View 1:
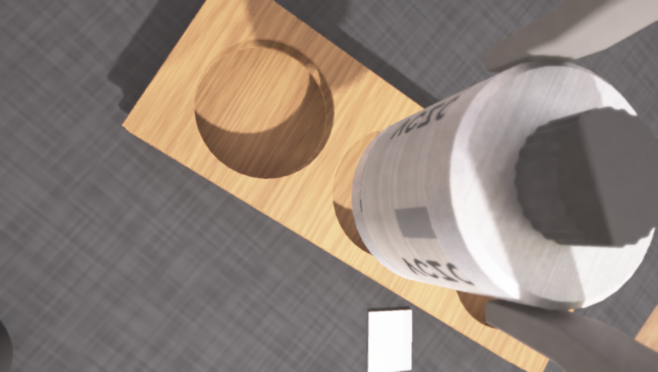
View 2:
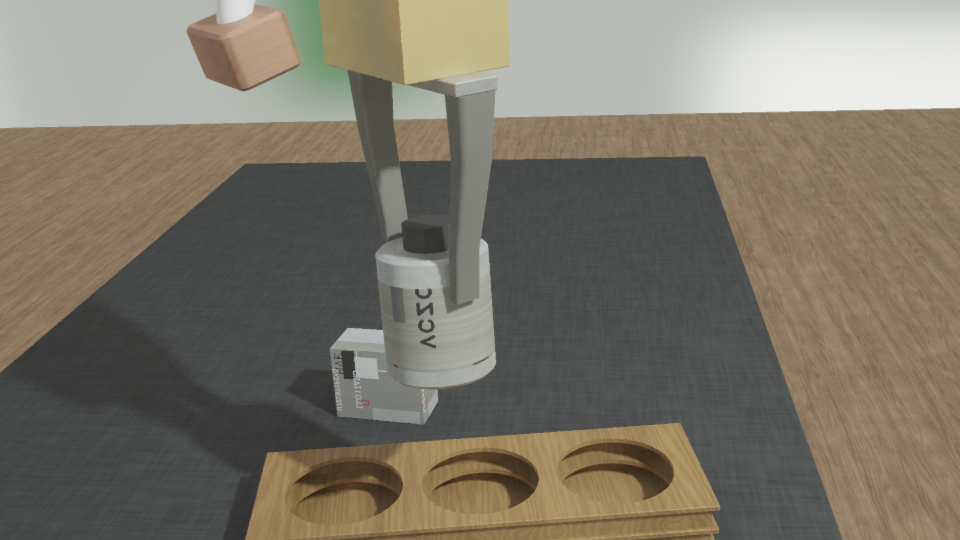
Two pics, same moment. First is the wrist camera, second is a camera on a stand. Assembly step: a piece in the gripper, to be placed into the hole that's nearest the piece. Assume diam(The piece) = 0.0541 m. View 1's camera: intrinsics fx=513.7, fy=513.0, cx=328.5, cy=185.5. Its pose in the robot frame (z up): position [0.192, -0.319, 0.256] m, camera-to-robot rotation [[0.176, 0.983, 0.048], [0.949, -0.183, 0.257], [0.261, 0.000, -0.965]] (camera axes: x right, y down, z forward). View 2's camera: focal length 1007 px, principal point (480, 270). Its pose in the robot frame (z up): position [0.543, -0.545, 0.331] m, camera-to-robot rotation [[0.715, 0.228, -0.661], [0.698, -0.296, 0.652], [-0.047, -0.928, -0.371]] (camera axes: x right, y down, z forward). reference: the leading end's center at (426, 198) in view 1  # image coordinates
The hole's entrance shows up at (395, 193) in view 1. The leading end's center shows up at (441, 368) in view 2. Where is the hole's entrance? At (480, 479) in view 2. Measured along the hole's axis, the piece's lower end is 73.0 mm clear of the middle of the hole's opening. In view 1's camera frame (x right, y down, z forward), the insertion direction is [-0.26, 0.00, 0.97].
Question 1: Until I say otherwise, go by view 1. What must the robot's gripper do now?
Tilt the piece's tail end 5° down in the image, pivoting on its leading end. Move the piece 19.4 mm farther from the camera. Then push it straight in.
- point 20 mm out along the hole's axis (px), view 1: (413, 194)
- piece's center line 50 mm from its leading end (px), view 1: (526, 186)
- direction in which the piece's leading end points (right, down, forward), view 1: [-0.29, 0.08, 0.95]
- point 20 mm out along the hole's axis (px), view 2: (478, 446)
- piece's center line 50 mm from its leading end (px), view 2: (433, 272)
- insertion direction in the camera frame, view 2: [0.05, 0.93, 0.37]
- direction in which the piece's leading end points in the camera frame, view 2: [0.07, 0.95, 0.29]
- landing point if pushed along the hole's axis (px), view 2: (450, 492)
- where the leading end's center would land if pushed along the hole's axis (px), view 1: (357, 194)

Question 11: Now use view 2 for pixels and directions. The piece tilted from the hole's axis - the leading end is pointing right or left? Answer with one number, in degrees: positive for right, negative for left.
1

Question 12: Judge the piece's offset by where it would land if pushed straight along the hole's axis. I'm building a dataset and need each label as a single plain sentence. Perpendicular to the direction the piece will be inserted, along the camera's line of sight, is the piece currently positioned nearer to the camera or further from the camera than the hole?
It is positioned nearer to the camera.

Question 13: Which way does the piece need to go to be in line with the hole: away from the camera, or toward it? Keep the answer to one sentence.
It needs to go away from the camera.

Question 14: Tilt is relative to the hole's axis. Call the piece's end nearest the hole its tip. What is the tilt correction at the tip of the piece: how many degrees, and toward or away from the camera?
5° away from the camera
